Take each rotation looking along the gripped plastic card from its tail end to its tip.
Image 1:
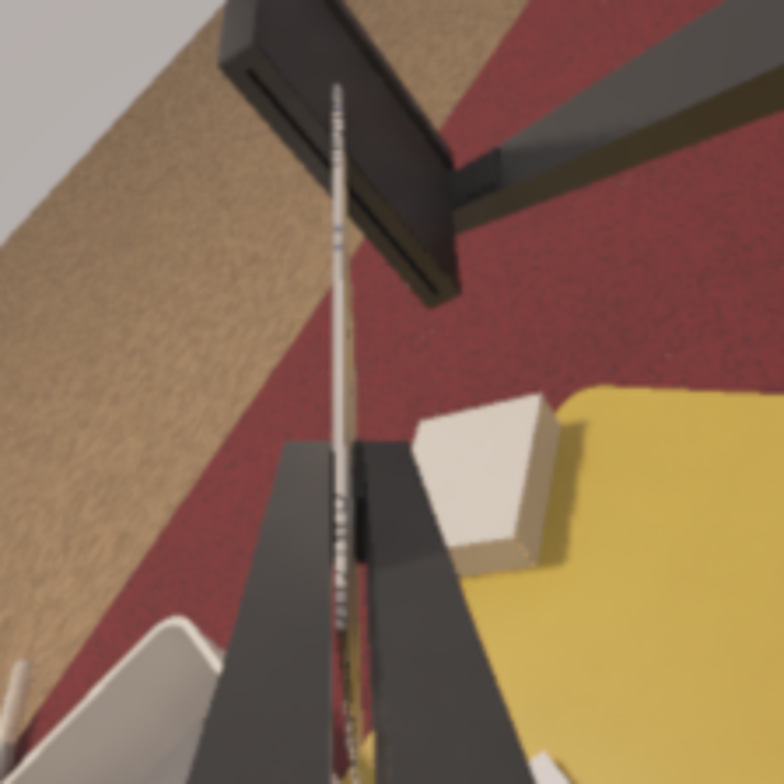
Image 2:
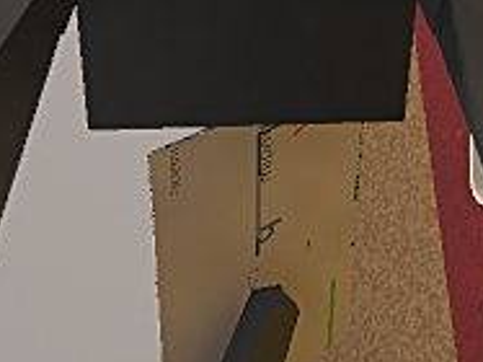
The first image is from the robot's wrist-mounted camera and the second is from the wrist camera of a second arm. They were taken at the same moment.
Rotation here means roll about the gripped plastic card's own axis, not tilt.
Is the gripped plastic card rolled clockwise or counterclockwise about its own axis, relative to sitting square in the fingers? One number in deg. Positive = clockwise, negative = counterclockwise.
-3
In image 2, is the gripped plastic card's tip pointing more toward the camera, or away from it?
toward
